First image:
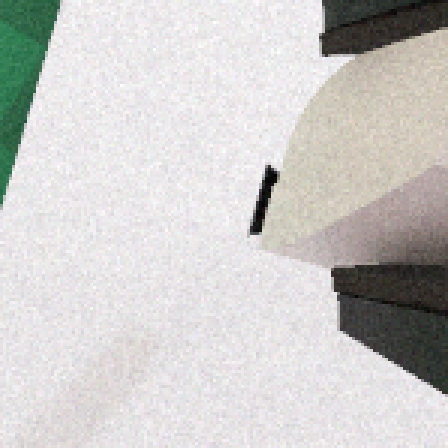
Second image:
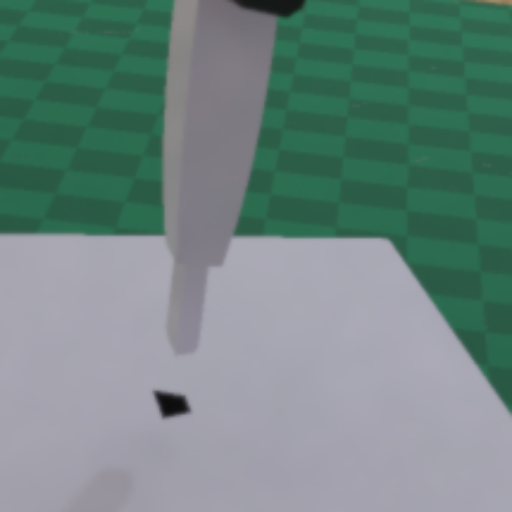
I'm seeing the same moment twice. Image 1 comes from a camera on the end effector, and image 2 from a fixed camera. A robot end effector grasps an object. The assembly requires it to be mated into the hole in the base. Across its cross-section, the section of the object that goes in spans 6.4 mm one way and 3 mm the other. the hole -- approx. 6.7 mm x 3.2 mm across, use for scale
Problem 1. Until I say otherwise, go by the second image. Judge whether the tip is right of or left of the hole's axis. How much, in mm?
0.4 mm right
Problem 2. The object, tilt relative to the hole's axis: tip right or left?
left
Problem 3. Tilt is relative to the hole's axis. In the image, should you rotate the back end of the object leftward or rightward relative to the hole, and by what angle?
Leftward, 2°
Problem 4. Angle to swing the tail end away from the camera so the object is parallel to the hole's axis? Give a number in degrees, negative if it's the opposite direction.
-4
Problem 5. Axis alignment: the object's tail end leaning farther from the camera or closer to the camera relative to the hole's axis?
farther
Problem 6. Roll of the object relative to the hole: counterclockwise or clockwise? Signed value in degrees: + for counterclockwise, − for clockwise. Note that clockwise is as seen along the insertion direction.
0
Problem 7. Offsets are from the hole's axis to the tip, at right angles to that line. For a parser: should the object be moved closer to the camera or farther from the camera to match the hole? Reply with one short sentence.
It should be moved farther from the camera.
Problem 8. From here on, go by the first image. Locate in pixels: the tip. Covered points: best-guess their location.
(277, 223)
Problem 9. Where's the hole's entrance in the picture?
(274, 204)
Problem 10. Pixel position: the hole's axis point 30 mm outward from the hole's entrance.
(319, 181)
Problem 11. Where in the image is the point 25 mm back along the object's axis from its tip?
(334, 194)
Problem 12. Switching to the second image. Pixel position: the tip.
(181, 347)
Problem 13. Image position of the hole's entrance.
(172, 404)
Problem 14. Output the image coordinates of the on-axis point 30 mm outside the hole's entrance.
(195, 165)
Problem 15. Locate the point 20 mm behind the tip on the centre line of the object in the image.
(202, 182)
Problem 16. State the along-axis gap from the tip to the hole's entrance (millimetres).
8.5
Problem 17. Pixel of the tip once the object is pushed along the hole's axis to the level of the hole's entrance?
(175, 413)
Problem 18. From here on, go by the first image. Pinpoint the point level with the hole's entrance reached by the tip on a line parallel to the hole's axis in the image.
(267, 227)
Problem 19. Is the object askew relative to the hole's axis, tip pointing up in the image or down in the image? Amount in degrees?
2° down
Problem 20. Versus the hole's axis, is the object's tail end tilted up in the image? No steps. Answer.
yes
